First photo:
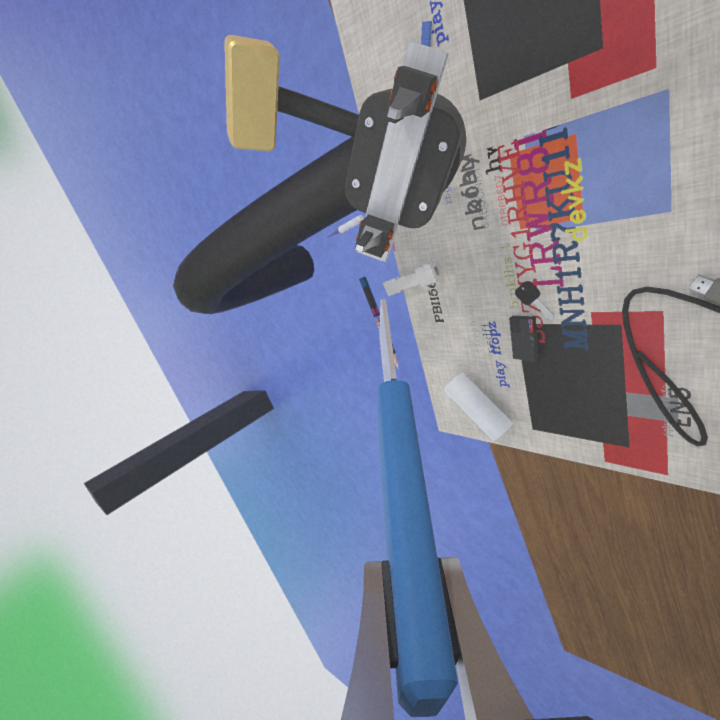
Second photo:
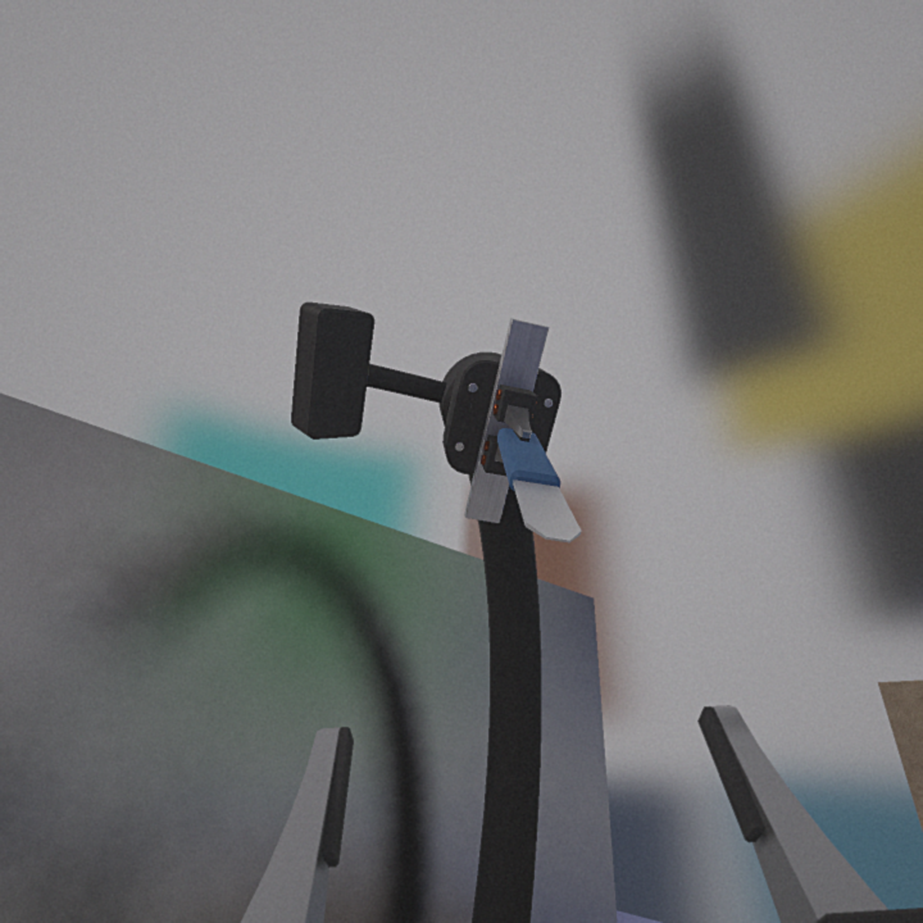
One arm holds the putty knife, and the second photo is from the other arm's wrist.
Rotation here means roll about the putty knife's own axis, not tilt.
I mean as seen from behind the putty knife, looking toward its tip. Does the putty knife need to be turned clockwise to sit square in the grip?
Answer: no
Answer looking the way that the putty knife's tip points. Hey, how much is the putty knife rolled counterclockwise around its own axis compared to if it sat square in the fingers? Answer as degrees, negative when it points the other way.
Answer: -3
